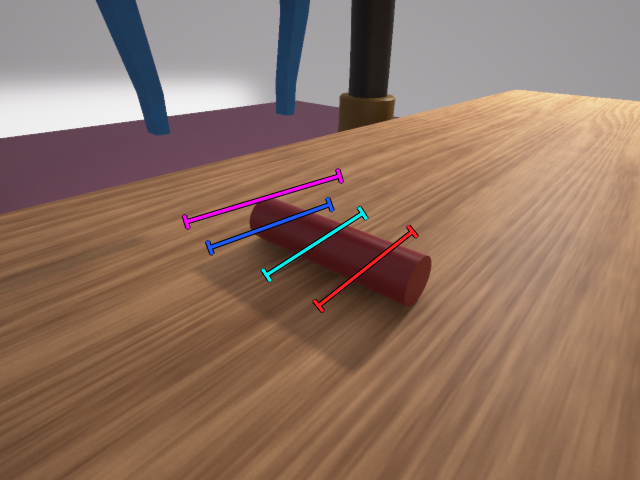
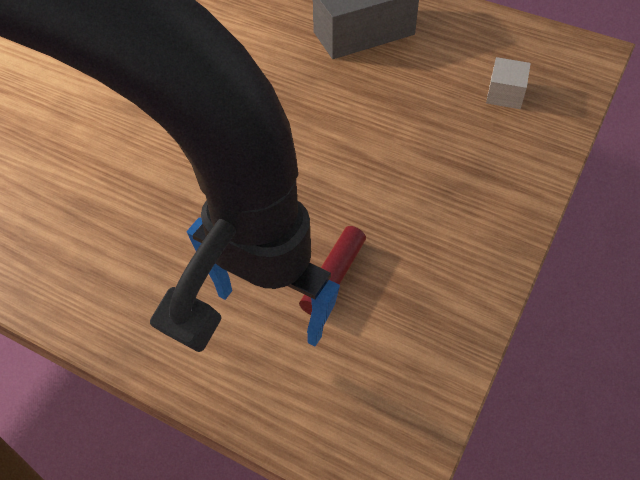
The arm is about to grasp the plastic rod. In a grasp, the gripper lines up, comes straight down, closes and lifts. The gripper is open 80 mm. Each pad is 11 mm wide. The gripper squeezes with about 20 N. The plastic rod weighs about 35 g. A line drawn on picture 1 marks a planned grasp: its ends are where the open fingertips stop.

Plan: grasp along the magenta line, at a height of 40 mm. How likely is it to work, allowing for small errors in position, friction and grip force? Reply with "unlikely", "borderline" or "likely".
unlikely
